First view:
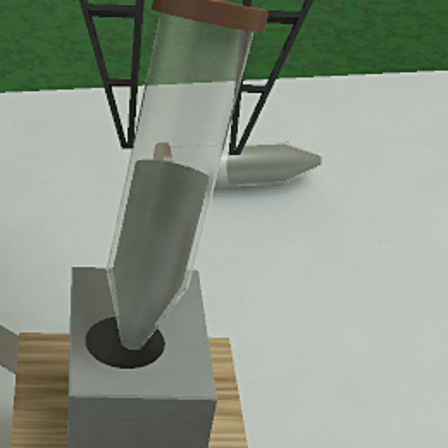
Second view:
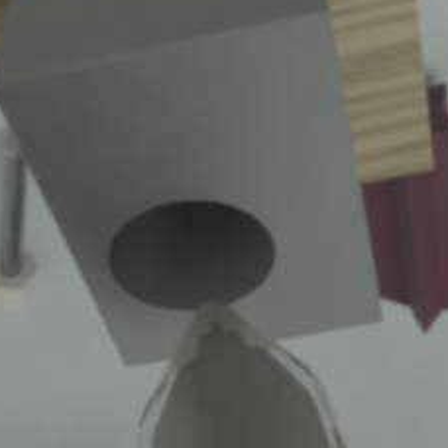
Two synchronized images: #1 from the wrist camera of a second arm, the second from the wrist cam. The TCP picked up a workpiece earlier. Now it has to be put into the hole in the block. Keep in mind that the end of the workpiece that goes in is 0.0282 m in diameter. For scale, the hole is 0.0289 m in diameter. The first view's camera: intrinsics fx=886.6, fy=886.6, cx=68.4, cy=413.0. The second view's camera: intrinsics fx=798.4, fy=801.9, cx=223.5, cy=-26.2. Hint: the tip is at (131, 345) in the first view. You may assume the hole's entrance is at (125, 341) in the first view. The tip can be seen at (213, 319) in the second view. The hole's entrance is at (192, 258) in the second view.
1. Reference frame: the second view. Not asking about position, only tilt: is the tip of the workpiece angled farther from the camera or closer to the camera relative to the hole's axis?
Farther
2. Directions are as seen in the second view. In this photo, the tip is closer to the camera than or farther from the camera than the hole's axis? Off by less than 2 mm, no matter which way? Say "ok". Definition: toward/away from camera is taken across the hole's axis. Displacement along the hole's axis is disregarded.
Farther
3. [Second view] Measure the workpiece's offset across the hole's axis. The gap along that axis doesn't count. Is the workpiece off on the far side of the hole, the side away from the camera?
Yes
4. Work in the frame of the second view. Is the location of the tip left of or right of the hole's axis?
Right
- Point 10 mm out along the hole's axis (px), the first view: (126, 320)
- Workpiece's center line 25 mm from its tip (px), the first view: (147, 278)
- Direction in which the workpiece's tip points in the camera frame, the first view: [-0.18, 0.87, 0.46]
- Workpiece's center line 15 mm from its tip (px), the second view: (226, 381)
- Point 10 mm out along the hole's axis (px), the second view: (193, 310)
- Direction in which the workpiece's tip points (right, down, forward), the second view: [-0.14, -0.22, 0.96]
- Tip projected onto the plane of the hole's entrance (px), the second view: (212, 288)
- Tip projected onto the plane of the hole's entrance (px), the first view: (130, 358)
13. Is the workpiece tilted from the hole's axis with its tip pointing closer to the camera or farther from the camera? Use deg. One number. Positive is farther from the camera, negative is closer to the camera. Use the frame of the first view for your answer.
-18
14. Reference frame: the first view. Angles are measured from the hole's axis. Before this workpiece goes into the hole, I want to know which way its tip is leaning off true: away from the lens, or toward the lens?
Toward the lens
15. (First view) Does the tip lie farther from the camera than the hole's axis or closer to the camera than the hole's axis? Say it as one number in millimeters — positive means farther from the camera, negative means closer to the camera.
-8.8
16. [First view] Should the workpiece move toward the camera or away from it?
away
